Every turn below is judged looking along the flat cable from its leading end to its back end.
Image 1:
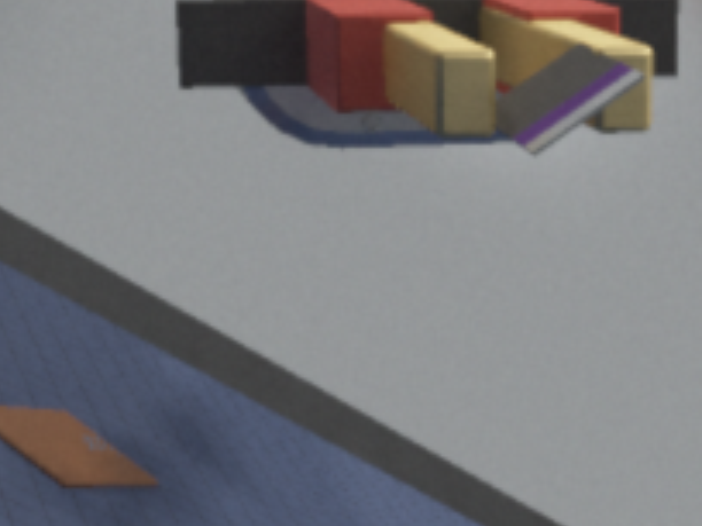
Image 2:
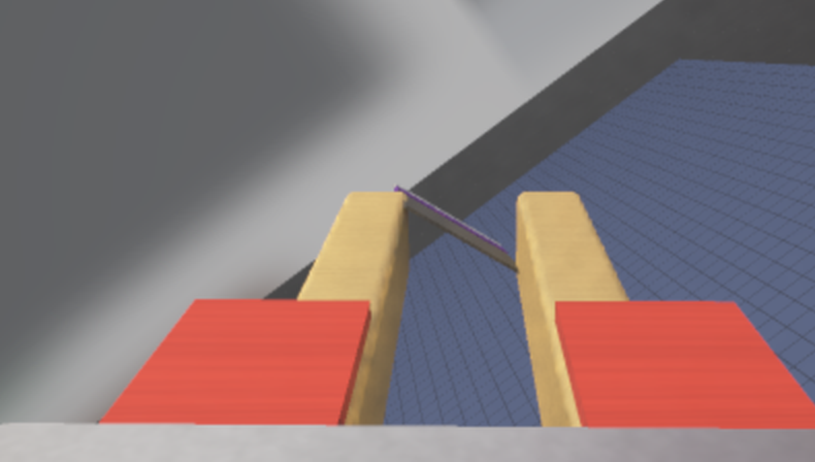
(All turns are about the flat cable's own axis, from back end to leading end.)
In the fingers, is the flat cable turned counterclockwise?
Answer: Yes
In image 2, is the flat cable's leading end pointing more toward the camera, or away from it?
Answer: Away
